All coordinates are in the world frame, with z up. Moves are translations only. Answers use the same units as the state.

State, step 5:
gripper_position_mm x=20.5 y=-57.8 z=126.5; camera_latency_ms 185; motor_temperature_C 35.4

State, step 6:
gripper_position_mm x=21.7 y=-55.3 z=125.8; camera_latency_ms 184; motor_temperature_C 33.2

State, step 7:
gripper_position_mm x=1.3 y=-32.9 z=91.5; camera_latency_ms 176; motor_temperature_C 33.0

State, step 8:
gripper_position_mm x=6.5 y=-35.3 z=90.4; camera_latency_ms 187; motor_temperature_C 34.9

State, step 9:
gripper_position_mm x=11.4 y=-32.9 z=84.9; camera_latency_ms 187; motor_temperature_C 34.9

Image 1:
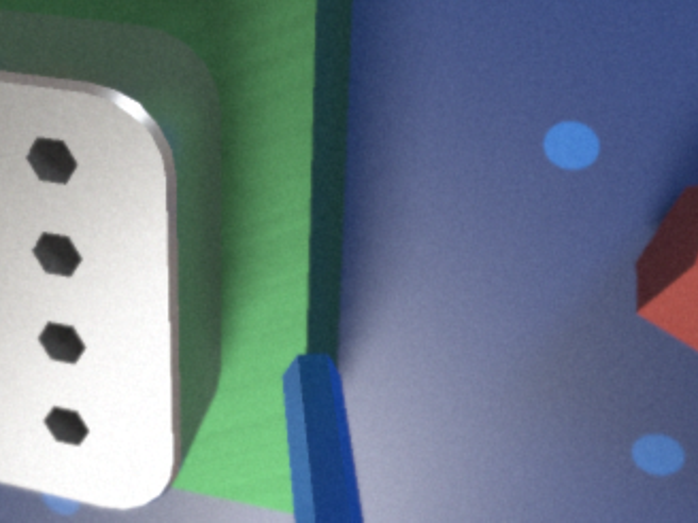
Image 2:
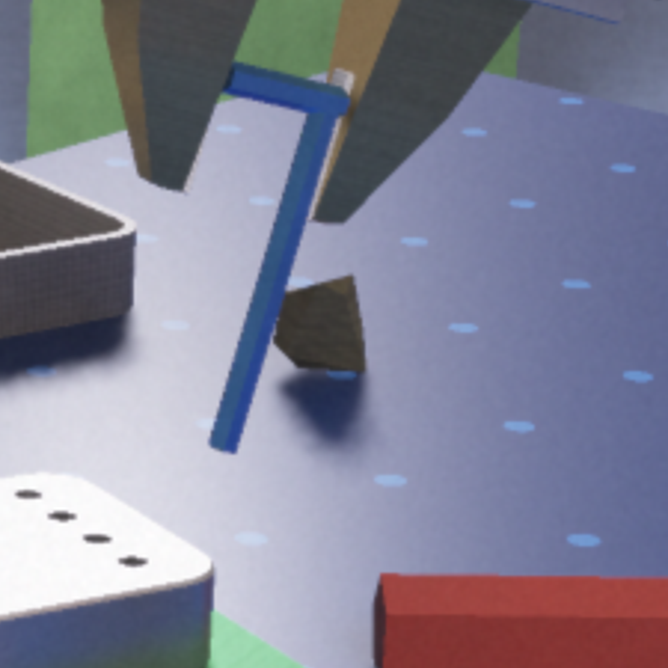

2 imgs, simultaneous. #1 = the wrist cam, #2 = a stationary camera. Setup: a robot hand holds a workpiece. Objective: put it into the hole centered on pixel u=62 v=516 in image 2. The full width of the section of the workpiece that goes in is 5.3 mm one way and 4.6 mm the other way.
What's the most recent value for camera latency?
187 ms
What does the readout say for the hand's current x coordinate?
11.4 mm
